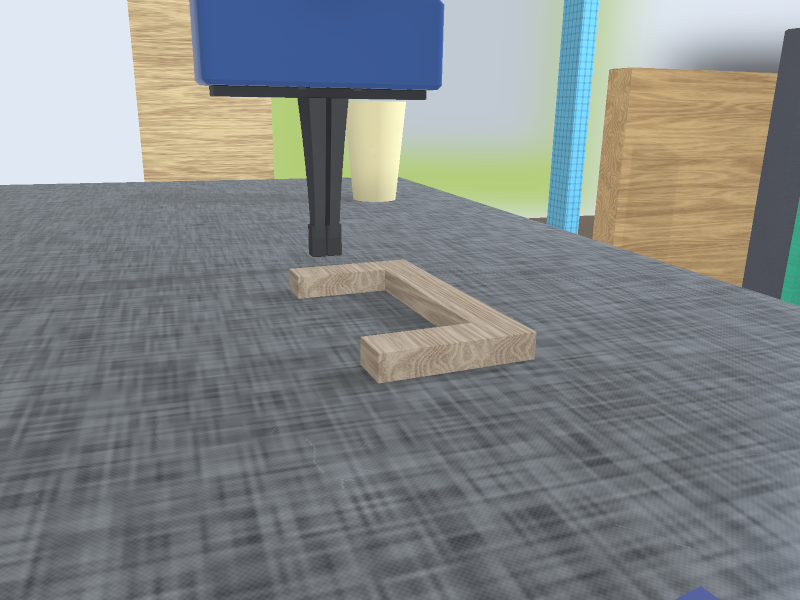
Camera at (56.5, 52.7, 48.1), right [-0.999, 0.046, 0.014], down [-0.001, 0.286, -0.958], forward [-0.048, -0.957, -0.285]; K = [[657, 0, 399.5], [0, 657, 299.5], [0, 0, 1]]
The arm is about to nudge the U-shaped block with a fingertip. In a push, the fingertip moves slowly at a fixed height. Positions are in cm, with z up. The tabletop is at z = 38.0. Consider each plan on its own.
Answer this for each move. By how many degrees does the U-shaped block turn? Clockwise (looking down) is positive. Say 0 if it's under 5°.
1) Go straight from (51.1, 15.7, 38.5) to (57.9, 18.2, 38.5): -31
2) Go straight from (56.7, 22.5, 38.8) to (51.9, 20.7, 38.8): 0
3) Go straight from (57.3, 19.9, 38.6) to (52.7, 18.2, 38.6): 20
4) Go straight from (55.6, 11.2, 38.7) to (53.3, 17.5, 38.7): 6
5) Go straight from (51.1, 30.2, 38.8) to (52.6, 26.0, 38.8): 0
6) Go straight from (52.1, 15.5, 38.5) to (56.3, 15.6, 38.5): -17
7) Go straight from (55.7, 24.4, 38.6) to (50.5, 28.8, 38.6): -10
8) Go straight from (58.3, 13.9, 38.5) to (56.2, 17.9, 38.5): 0
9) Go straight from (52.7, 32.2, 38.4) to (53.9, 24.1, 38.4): 0
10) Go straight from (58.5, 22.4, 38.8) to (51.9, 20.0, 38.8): 11
